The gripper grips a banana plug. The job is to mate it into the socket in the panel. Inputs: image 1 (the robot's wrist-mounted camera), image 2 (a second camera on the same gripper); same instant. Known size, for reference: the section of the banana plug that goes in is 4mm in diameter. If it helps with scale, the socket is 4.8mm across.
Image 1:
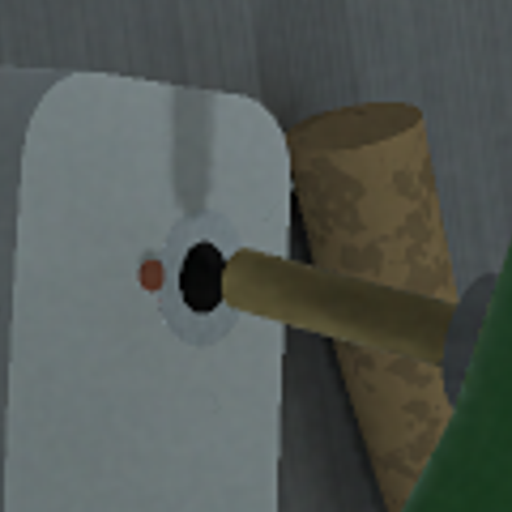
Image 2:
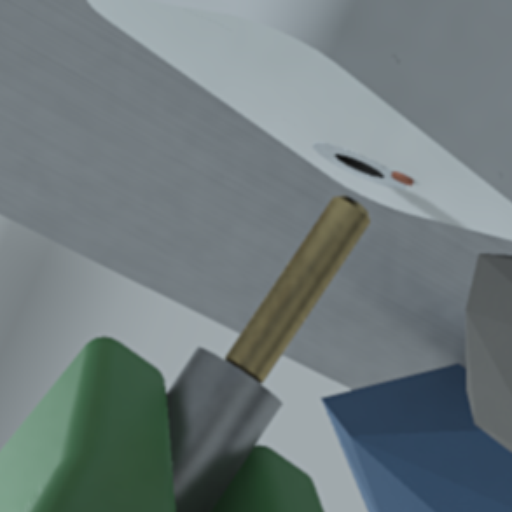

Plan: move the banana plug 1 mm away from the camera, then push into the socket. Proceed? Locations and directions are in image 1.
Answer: No. Swing the banana plug's back end 8.3° up in the image and 5.9° towards the camera, pivoting on its tip. Then make that move, and push it straight in.
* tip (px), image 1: (232,276)
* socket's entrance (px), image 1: (203,278)
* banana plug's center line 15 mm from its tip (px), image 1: (436,332)
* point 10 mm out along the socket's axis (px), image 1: (326,291)
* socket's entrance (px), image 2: (359,165)
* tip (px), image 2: (355,204)
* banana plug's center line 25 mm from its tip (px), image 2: (194,443)
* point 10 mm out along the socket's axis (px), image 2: (313,270)
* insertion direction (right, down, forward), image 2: [0.40, -0.91, 0.04]
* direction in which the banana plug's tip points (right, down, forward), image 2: [0.55, -0.83, 0.09]
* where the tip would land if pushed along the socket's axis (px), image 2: (370,169)
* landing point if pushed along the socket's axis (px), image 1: (192,271)
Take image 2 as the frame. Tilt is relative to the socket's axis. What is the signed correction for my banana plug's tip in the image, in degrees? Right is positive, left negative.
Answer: -9.9°
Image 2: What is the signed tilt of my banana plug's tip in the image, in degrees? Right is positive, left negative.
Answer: 9.9°
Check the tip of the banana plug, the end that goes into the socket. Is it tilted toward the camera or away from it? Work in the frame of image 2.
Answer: Away from it
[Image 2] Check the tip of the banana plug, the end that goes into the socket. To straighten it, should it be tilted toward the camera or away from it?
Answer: Toward the camera
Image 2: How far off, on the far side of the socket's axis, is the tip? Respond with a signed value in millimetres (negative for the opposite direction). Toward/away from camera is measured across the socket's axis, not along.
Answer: 0
